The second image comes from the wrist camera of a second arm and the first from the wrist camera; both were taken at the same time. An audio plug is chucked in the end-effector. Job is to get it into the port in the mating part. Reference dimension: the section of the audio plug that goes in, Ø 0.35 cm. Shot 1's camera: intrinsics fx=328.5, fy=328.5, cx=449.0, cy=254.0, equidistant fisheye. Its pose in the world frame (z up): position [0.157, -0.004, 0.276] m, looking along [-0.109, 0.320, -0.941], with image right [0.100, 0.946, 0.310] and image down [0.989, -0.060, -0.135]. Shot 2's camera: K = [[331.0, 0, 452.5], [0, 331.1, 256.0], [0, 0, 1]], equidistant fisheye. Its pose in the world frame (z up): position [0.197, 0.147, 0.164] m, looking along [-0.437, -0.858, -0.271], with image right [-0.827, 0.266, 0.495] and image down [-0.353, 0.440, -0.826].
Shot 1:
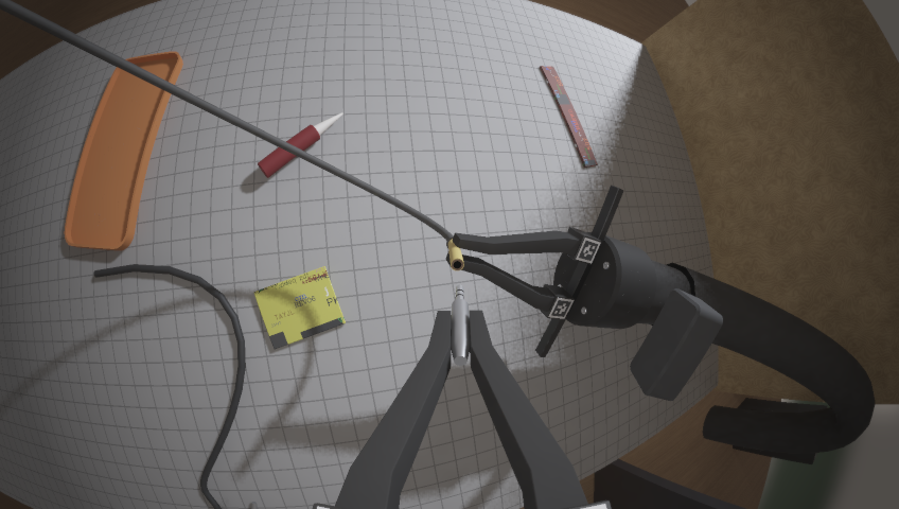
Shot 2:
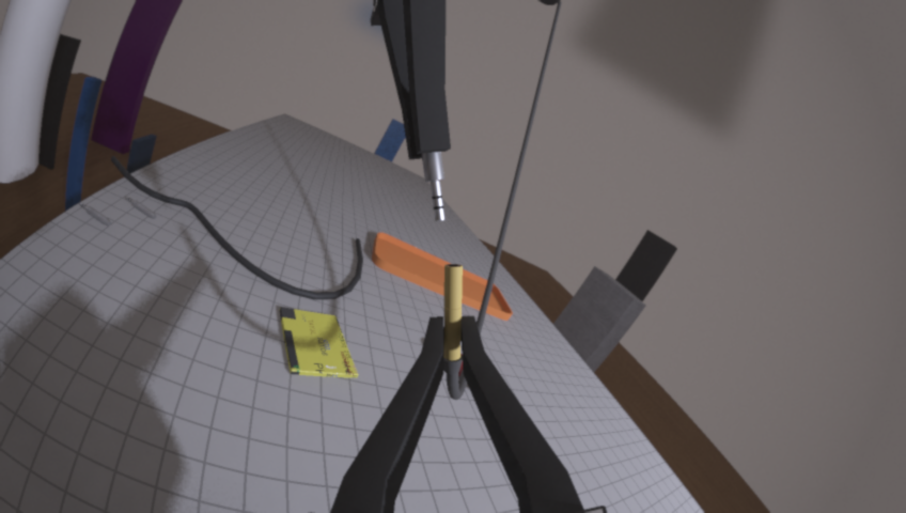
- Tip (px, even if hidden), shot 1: [459, 287]
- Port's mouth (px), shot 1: [457, 264]
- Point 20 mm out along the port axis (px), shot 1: [460, 280]
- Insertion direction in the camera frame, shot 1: [-0.04, -0.30, 0.95]
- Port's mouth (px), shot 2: [453, 265]
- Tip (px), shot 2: [440, 221]
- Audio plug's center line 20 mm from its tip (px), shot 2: [432, 163]
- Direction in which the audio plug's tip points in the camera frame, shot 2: [0.13, 0.98, 0.16]
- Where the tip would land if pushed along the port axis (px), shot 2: [439, 266]
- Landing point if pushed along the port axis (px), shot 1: [457, 274]
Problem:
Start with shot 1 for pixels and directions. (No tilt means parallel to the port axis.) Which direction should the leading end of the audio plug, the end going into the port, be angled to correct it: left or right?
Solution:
left
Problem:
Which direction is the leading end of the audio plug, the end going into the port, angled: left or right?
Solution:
right
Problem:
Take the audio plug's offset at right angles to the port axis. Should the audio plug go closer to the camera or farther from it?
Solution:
Closer
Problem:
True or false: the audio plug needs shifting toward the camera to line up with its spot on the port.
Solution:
True
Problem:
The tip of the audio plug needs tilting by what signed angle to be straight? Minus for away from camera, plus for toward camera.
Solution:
-7.0°
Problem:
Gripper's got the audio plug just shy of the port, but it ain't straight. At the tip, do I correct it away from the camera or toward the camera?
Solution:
Away
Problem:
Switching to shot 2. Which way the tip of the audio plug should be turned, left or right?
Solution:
It should be turned to the left.
